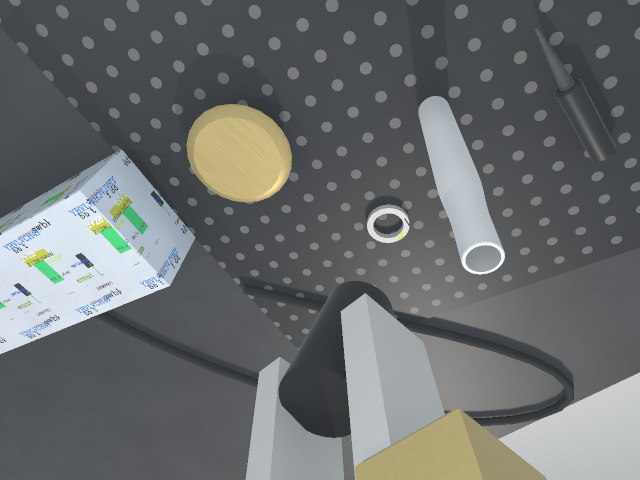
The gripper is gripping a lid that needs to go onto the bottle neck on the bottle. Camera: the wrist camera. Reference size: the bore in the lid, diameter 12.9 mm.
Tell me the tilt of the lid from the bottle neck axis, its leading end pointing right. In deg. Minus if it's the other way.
9.5
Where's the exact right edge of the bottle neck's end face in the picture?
x=505, y=255
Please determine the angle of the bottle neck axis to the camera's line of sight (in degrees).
40.7°
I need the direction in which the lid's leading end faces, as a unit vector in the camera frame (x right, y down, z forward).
[0.30, -0.39, 0.87]
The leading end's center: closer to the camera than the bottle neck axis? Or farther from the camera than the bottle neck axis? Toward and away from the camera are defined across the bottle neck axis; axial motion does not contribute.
closer
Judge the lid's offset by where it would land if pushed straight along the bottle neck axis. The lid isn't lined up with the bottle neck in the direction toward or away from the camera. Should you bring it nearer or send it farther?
Farther
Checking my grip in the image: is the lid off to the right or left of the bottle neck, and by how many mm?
Left, 32.9 mm
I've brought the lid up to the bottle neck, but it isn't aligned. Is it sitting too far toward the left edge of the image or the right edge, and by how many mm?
The left edge, 32.9 mm
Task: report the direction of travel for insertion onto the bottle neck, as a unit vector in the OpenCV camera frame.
[0.09, -0.59, 0.80]
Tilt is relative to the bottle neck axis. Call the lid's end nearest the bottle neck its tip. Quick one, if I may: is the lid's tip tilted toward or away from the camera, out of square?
Away
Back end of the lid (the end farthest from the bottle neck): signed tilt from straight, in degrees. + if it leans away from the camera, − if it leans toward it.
-14.5°
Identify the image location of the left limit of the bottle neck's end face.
x=461, y=261
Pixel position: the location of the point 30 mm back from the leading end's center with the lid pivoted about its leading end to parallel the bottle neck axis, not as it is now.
x=357, y=425
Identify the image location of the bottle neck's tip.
x=483, y=258
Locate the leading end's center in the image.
x=359, y=310
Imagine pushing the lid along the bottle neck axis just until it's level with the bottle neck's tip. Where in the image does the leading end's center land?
x=361, y=248
